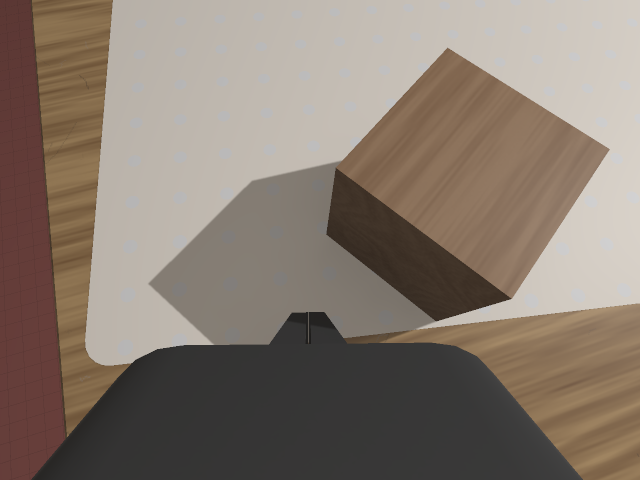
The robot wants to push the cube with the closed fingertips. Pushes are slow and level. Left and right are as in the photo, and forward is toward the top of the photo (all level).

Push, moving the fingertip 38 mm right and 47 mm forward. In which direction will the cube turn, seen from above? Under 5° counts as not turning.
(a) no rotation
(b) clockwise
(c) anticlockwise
b

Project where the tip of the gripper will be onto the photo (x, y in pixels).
(394, 216)

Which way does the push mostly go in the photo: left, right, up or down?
up

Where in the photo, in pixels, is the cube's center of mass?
(441, 199)

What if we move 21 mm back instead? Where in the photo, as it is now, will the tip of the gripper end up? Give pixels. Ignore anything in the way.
(307, 380)
